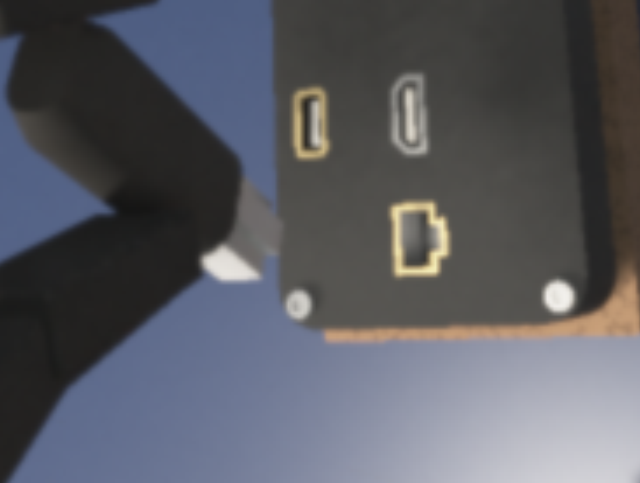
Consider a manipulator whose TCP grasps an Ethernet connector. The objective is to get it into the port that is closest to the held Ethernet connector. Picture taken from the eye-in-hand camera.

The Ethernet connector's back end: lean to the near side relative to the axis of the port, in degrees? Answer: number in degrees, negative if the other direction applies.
0
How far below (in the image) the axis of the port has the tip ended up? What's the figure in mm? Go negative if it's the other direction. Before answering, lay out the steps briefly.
Tip at (247, 241), port at (415, 238)
Gap along the axis ≈ 79.2 mm
Pushed straight in, it lands at (420, 244)
Its miss has a component of 5.7 px toward the bottom of the picture
Scale that way ≈ 4.97 px/mm
Offset = 5.7 / 4.97 = 1.1 mm
So: +1.1
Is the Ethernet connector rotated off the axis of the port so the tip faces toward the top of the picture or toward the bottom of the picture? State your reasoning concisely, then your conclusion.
Tip at (247, 241)
50 mm back along its center line: (70, 85)
If it were straight, that would be at (44, 237)
The difference has a component of 154.2 px toward the top of the picture
At about 8.94 px/mm, that's 154.2 / 8.94 = 17.2 mm
Its back end leans asin(17.2 / 50) = 20° that way, so its tip points toward the bottom of the picture
So: down
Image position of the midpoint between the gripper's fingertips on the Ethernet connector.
(126, 110)
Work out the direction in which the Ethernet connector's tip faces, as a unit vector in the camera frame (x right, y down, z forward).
[0.35, 0.55, 0.76]
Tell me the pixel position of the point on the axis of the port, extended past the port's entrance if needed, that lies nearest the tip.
(240, 233)
